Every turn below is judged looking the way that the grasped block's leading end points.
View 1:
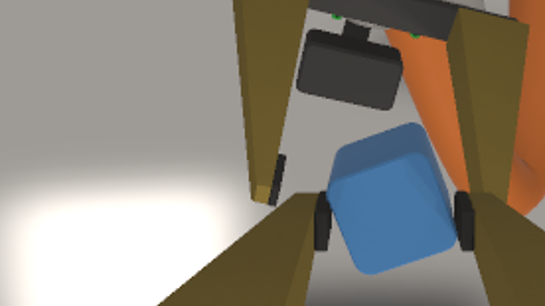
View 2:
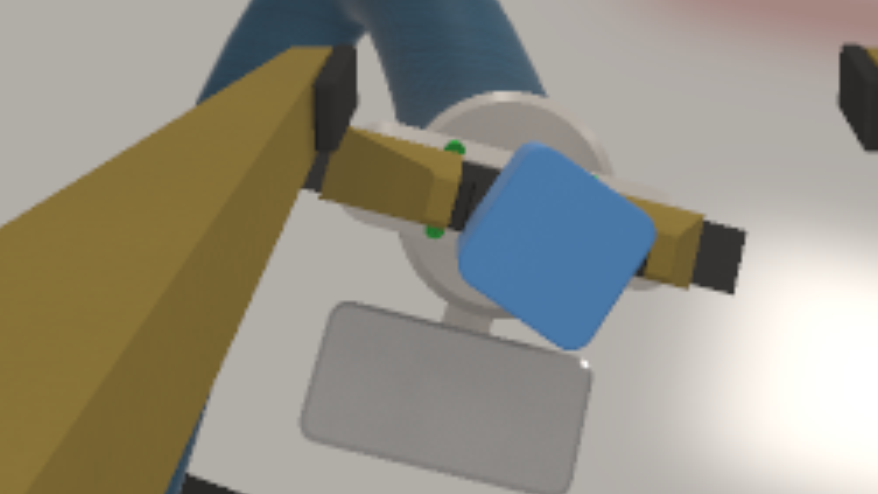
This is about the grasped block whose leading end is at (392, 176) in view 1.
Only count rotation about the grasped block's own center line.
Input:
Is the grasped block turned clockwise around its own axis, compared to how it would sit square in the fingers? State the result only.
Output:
No
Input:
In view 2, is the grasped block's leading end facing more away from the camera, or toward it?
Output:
Toward
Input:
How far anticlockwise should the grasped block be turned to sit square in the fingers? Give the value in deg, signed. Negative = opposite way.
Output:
-20.6
